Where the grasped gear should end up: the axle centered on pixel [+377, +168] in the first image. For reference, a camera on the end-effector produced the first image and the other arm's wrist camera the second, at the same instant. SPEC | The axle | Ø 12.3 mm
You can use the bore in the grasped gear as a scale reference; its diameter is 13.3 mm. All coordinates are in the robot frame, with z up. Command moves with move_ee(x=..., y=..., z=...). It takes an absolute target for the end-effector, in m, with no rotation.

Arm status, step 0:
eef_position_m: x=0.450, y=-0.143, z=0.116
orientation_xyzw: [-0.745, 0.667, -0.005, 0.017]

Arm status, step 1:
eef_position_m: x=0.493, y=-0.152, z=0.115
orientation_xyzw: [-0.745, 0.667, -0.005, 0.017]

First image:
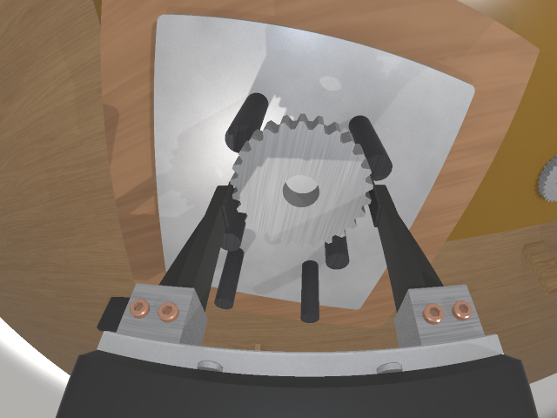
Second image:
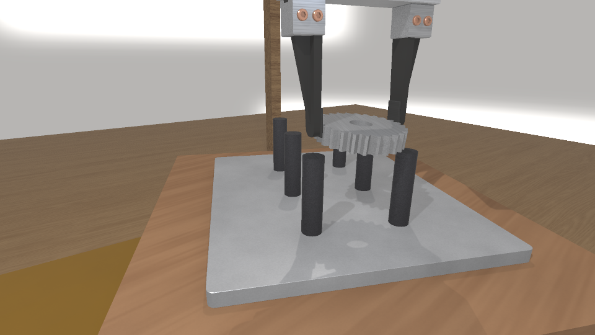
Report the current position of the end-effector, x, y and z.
x=0.493, y=-0.152, z=0.115
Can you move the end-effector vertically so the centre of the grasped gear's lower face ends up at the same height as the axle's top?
move_ee(x=0.493, y=-0.152, z=0.110)
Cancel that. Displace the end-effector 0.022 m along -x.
move_ee(x=0.471, y=-0.152, z=0.115)
